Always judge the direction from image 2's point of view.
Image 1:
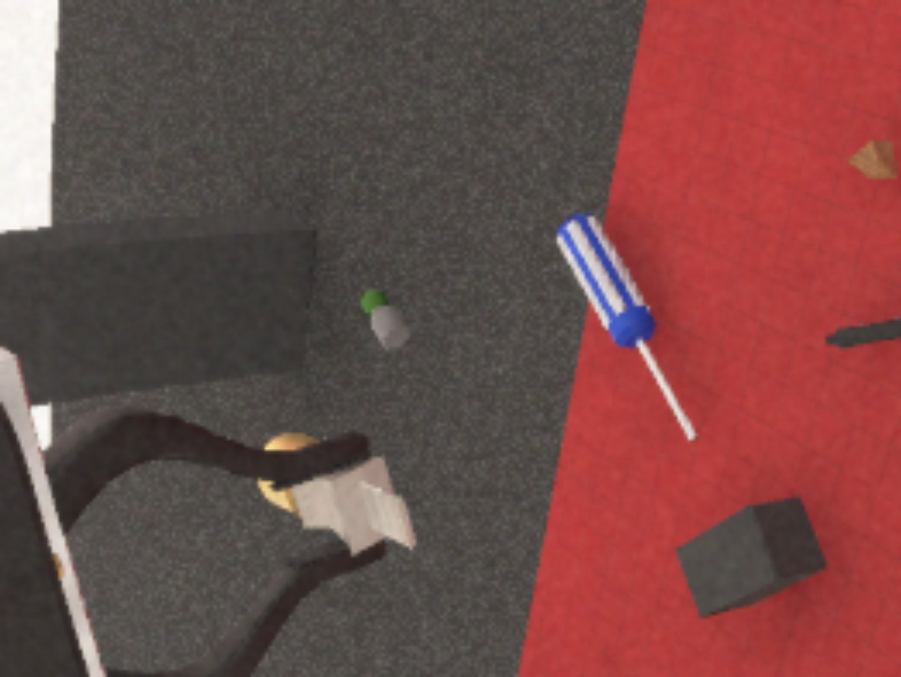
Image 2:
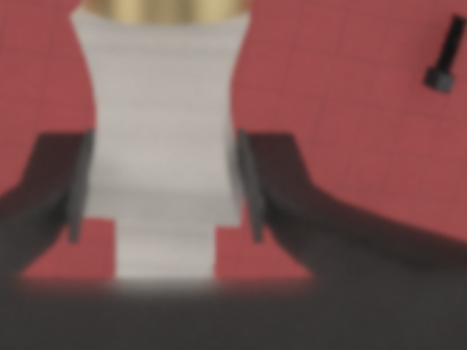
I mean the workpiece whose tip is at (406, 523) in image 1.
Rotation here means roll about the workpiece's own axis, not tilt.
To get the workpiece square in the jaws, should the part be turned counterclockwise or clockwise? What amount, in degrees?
7 degrees counterclockwise
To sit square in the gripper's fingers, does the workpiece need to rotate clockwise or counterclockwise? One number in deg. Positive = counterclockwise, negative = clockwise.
7
